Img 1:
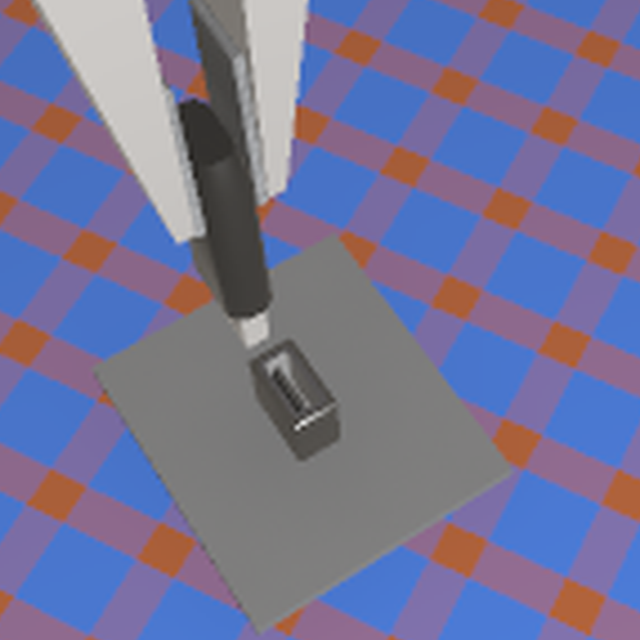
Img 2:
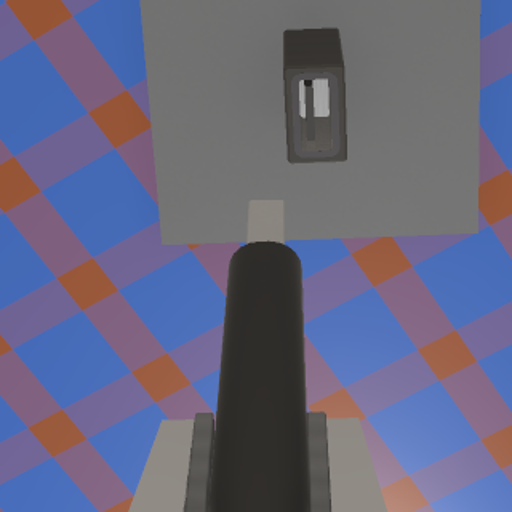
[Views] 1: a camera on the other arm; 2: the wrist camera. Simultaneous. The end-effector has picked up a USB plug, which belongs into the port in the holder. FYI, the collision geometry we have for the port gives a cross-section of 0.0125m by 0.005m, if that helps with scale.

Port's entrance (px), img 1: [292, 382]
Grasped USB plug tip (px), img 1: [241, 316]
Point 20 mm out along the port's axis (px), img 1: [283, 331]
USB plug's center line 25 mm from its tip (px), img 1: [223, 237]
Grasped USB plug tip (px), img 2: [267, 240]
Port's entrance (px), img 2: [315, 115]
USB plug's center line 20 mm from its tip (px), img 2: [265, 344]
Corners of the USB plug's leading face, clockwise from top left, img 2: [248, 199], [284, 198], [285, 280], [251, 281]
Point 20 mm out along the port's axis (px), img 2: [320, 179]
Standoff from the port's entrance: 33.7 mm
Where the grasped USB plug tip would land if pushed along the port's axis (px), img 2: [270, 120]
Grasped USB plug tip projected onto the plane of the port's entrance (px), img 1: [260, 403]

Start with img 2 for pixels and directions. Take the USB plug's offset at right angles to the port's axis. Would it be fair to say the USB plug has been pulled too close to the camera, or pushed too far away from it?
pushed
